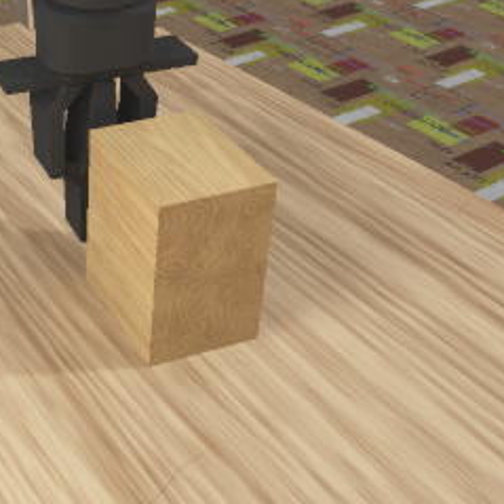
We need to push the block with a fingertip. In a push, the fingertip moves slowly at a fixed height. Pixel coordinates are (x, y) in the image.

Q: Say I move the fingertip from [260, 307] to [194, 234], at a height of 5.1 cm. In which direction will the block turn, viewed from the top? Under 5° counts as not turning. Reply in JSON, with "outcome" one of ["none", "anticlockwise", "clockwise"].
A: {"outcome": "none"}
